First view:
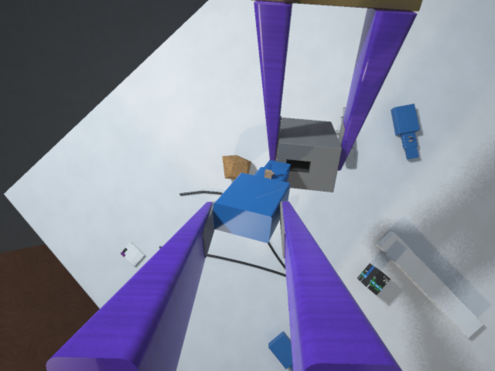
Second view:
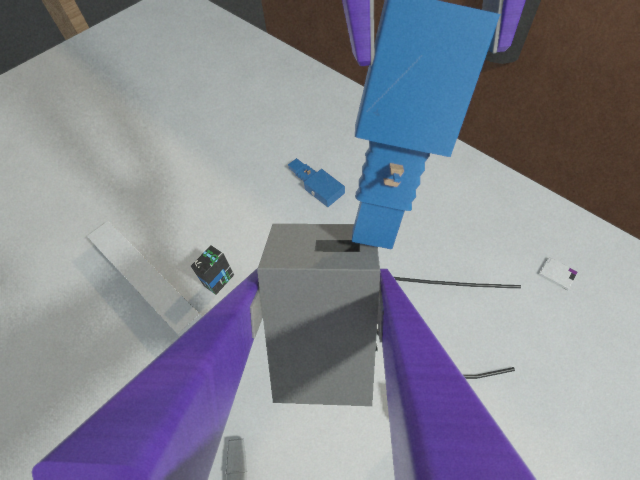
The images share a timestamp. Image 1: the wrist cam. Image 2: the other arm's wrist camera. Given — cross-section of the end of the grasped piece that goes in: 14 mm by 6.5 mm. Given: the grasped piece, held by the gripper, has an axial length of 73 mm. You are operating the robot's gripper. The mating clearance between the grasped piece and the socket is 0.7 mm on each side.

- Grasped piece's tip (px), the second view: x=371, y=241
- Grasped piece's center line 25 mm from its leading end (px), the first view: x=269, y=181
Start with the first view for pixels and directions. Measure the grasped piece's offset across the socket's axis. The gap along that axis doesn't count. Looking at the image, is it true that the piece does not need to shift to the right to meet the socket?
No
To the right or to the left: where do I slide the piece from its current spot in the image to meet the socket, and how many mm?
To the right, 11.8 mm
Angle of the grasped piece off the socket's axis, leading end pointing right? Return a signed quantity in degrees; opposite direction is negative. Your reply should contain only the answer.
+12
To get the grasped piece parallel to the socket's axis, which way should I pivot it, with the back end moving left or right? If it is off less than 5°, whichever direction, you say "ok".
Right
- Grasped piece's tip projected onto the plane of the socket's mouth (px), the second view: x=371, y=244
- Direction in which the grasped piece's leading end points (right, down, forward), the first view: [0.32, -0.40, 0.86]
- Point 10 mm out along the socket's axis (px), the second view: x=337, y=220
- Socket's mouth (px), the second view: x=337, y=245
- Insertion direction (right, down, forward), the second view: [0.02, 0.86, 0.50]
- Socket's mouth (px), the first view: x=297, y=166
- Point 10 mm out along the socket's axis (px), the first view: x=298, y=172
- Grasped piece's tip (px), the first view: x=279, y=166
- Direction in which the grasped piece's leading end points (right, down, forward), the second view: [-0.18, 0.84, 0.51]
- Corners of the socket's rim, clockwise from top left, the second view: x=316, y=239, x=359, y=240, x=360, y=252, x=314, y=251
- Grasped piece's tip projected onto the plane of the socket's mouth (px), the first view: x=279, y=165
